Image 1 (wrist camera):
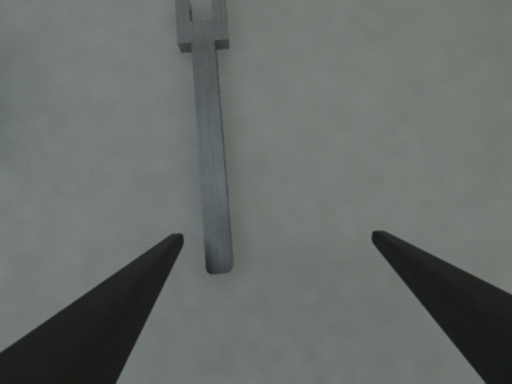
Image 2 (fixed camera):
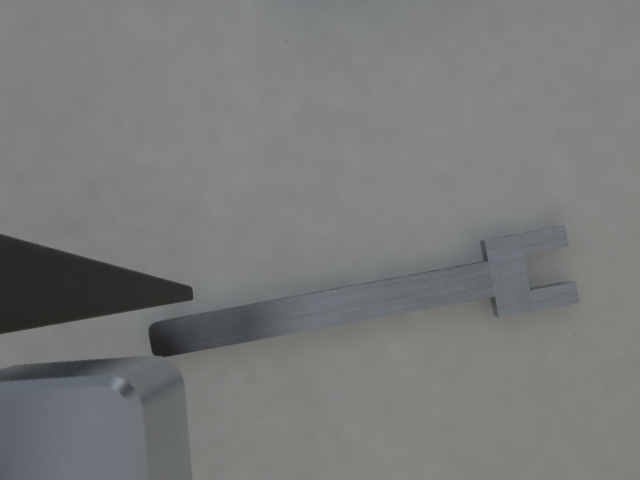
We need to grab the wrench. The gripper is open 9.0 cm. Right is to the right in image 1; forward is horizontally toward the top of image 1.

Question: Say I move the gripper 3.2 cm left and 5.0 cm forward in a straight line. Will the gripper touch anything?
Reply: No
